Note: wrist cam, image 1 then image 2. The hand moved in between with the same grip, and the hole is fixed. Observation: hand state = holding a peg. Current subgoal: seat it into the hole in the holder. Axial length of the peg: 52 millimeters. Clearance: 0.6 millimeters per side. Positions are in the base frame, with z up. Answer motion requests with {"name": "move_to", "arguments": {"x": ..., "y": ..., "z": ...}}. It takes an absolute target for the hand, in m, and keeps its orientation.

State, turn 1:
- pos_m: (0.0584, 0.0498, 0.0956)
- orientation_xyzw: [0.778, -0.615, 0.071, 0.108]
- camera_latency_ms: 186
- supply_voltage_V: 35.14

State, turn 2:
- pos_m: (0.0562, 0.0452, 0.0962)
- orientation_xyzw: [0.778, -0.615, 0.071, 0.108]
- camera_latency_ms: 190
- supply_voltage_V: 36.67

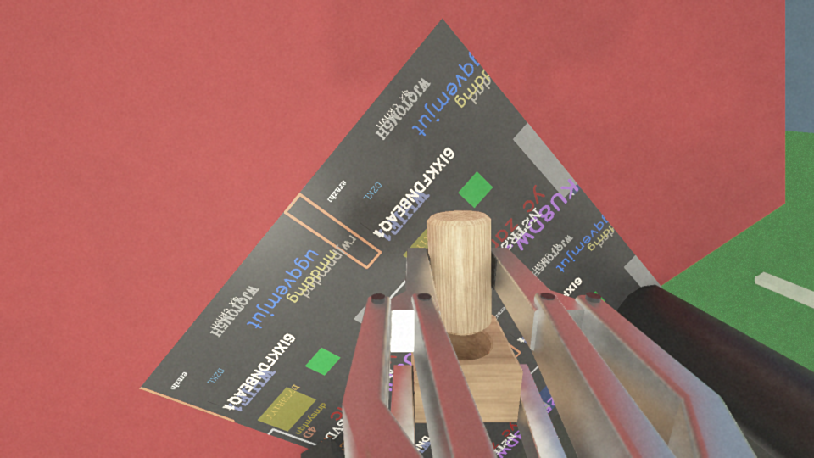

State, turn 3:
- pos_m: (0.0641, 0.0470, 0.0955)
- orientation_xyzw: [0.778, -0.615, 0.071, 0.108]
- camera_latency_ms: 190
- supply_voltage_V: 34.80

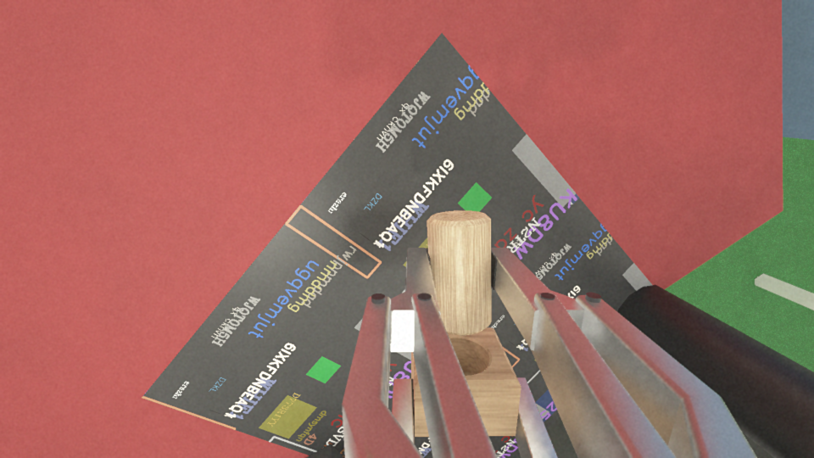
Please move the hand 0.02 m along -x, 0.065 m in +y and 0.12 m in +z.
{"name": "move_to", "arguments": {"x": 0.0441, "y": 0.1120, "z": 0.2155}}

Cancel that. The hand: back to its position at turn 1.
{"name": "move_to", "arguments": {"x": 0.0584, "y": 0.0498, "z": 0.0956}}
